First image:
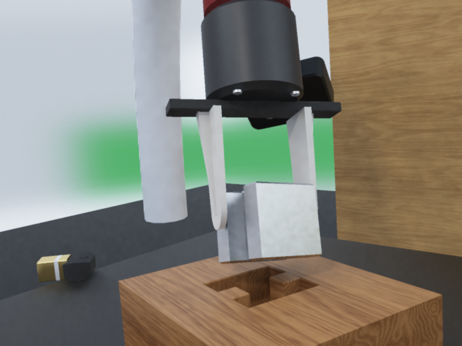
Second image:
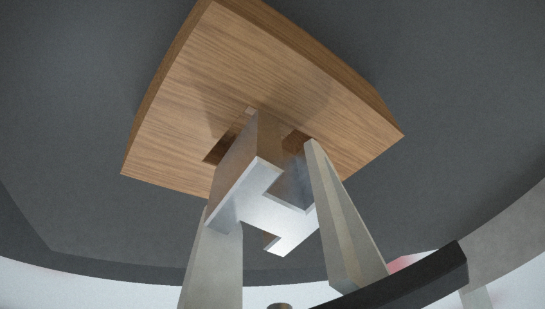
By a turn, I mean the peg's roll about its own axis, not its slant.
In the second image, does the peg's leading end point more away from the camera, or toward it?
Away

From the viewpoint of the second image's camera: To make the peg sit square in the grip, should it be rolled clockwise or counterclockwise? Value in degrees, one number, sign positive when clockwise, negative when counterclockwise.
18
